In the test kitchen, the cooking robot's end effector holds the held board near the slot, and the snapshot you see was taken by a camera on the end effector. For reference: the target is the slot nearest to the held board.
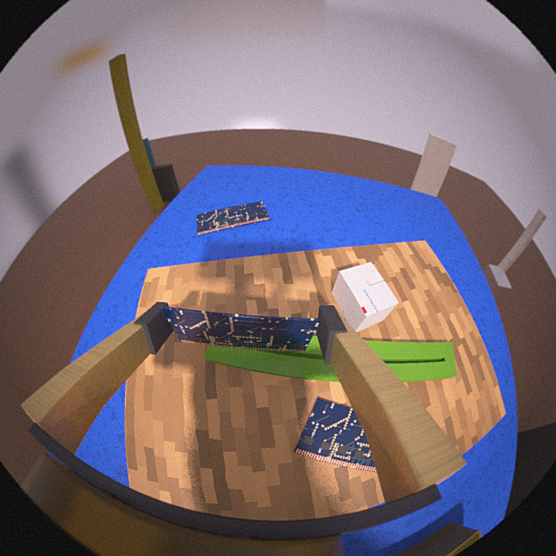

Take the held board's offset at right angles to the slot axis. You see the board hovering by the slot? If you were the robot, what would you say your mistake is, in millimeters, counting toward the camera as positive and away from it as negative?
-8 mm
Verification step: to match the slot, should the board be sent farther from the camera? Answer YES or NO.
NO
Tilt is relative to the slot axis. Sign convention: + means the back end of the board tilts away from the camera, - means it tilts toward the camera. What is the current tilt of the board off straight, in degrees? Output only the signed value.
+5
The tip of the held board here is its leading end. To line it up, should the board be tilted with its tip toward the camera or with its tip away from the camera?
Tilt it 5° with its tip away from the camera.
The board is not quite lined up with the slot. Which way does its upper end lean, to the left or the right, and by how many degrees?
To the right, 7°
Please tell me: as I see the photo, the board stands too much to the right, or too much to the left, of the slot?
Too much to the left
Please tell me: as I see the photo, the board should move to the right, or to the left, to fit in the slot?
To the right
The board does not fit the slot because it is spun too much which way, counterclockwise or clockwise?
counterclockwise
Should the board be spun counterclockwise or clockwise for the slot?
Clockwise
